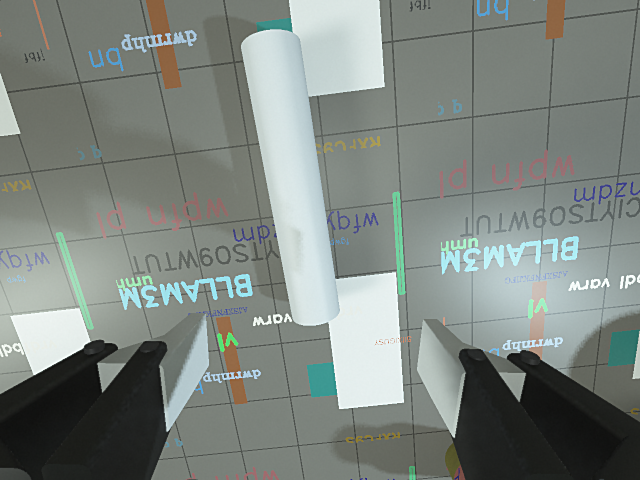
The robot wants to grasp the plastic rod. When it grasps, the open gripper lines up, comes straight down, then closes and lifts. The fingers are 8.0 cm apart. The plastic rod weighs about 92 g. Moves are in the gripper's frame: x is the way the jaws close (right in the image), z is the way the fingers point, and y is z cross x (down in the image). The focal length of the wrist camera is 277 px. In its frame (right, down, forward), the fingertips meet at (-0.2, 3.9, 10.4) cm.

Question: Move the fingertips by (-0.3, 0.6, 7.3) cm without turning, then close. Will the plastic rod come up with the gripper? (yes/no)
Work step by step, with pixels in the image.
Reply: Open fingertips: (249, 282) and (374, 286)
Their height above the table: 0.5 cm
Way in: clear.
The fingers overlap it by 2.4 cm from their tips.
Width at the pads: 3.3 cm
Once gripped, the pads press on it head-on.
Weight: about 92 g
Center of mass: (295, 193), 5.9 cm horizontally from the middle of where it's gripped
The pads can hold that.
Answer: yes
